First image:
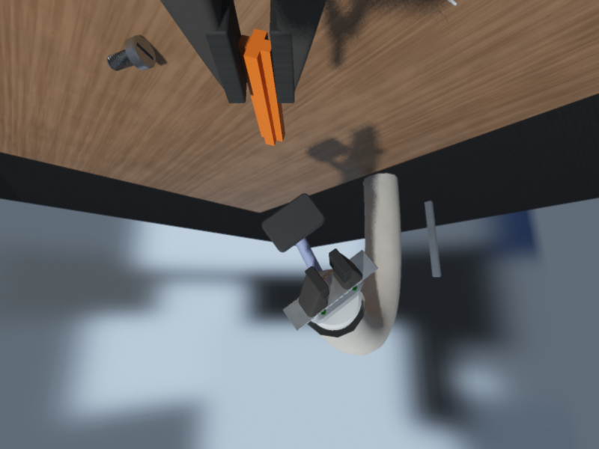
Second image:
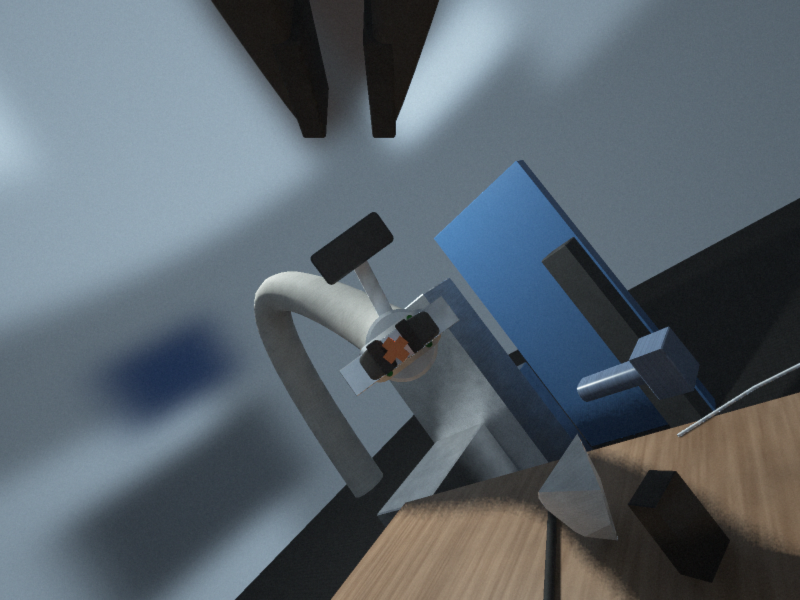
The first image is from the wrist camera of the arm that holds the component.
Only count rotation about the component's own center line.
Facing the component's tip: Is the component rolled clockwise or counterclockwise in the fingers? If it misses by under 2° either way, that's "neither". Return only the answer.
Counterclockwise

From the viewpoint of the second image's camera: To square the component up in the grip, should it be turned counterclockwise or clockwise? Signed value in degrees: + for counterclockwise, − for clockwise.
-16

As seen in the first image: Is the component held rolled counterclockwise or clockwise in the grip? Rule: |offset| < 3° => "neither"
Clockwise

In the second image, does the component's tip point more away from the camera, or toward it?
Toward
